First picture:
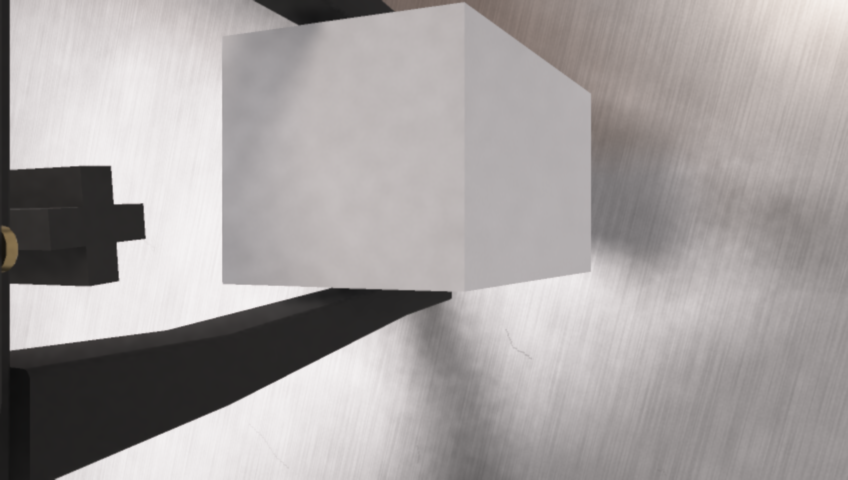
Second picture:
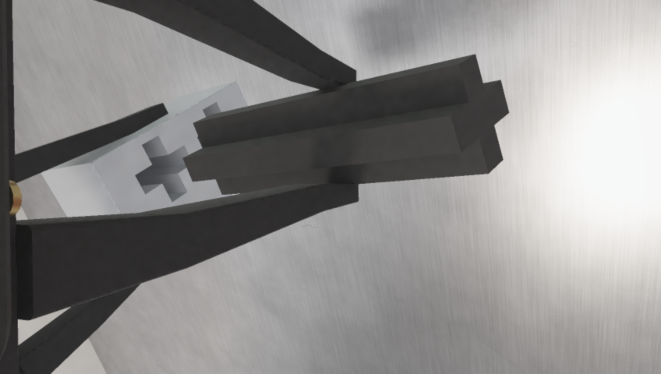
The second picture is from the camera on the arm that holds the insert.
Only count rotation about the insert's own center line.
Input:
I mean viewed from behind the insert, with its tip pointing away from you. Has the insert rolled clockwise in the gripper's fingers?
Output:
No
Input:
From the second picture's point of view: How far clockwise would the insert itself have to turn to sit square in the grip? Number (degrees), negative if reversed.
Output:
24
